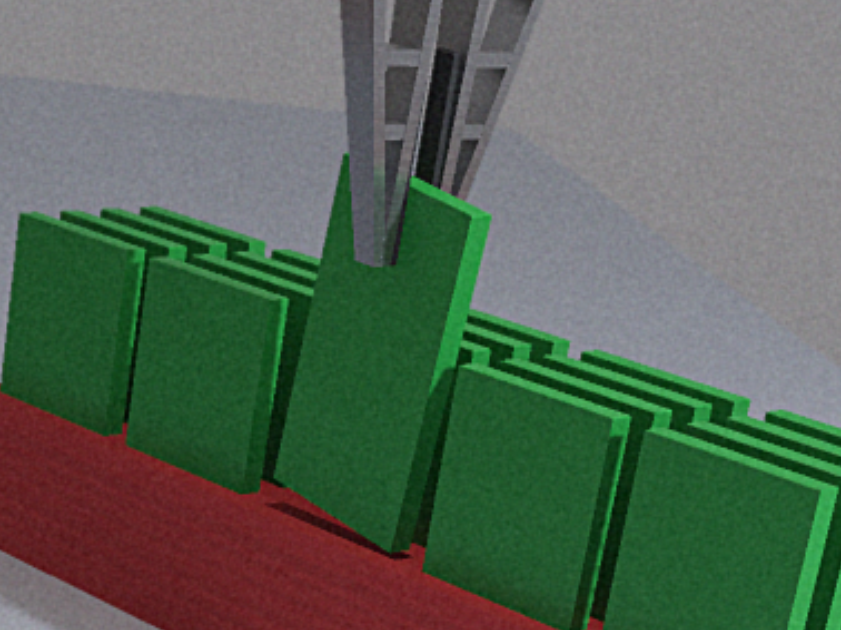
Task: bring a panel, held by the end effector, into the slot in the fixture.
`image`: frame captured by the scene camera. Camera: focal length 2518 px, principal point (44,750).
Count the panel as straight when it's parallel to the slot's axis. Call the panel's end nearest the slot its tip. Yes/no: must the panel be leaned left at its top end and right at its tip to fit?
yes
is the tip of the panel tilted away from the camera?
yes
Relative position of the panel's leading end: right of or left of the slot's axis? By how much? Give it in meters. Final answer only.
left, 0.0001 m
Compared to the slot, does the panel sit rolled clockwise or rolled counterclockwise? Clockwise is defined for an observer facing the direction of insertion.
clockwise
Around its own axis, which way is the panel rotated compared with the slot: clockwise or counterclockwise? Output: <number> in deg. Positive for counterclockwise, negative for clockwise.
-4.6
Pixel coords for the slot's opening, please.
(337,530)
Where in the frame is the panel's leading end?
(339,513)
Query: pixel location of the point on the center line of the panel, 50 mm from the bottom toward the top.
(396,269)
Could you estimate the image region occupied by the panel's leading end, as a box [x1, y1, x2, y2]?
[273, 475, 409, 554]
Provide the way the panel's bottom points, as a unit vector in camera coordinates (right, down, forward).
[-0.15, 0.86, 0.48]
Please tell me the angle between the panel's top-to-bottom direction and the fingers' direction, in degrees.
6.7°
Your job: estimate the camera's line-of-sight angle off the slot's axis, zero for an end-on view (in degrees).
73.2°
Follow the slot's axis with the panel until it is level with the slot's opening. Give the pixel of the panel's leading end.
(337,530)
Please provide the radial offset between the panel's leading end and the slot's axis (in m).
0.0001 m
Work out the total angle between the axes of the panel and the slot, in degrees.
6.7°
